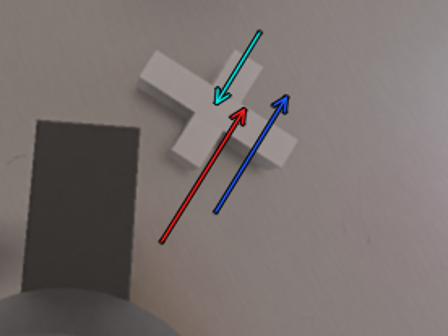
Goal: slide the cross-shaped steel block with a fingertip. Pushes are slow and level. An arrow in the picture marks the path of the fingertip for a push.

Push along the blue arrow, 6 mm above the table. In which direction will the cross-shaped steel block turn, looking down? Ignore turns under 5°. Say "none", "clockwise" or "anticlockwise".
anticlockwise
